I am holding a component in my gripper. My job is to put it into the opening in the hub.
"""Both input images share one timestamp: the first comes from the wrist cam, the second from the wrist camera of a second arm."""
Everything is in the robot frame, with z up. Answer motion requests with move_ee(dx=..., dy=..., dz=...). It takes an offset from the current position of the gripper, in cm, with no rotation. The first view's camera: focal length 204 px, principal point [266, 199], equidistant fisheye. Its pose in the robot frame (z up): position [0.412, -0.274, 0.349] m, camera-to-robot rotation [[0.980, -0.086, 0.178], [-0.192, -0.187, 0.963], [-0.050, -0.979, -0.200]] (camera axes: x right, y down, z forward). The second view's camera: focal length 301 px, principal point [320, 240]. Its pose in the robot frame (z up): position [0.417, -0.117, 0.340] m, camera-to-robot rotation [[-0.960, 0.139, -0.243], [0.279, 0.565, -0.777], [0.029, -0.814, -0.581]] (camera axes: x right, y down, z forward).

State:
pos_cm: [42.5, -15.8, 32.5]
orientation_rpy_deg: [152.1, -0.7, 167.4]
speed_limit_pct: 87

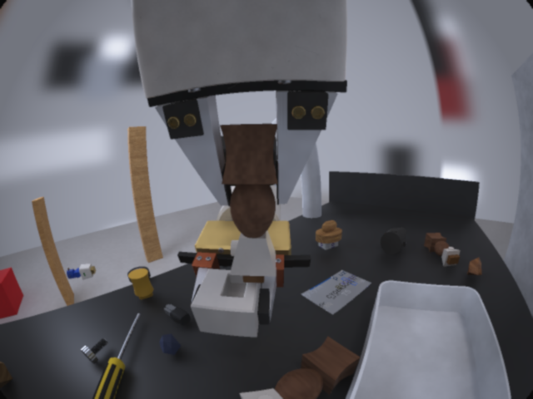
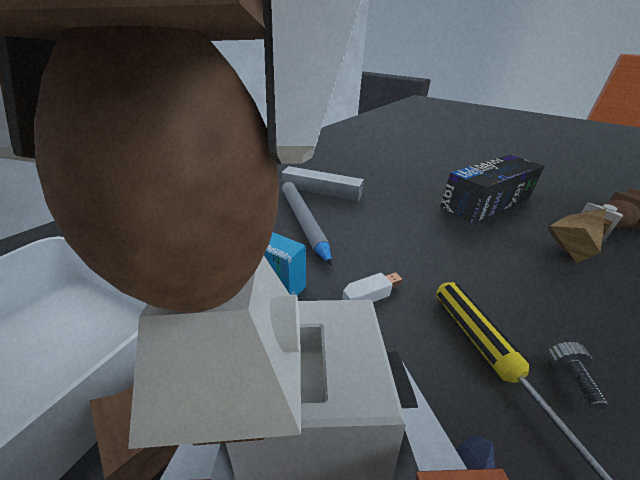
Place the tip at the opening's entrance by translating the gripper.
move_ee(dx=-1.4, dy=-0.6, dz=-0.3)
